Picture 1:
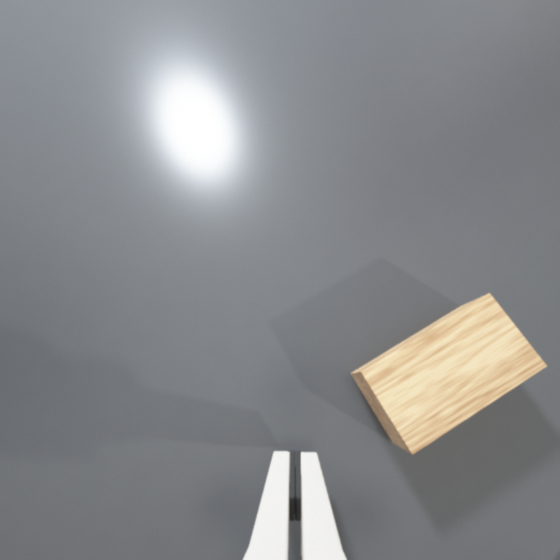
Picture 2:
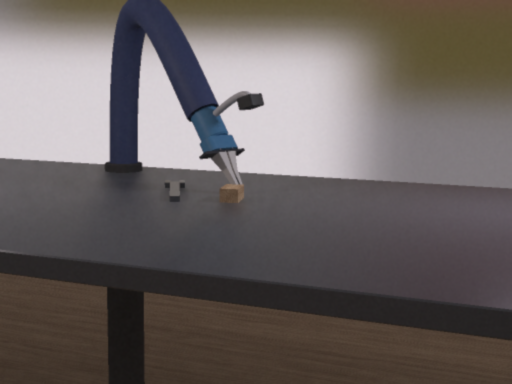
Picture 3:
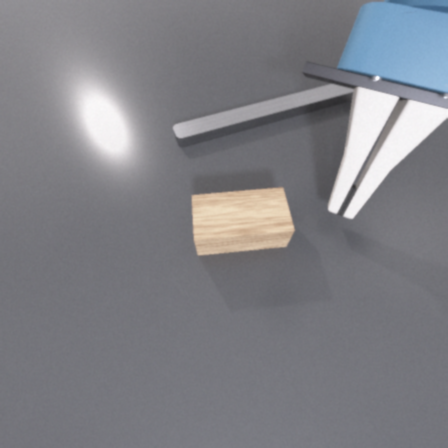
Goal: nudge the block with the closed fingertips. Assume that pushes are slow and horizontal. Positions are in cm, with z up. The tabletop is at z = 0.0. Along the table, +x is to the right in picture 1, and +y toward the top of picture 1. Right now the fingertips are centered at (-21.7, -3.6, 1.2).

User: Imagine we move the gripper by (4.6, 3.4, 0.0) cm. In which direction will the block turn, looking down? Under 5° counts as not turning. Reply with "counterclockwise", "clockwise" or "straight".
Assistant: clockwise

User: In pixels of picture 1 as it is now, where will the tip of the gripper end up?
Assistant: (402, 371)
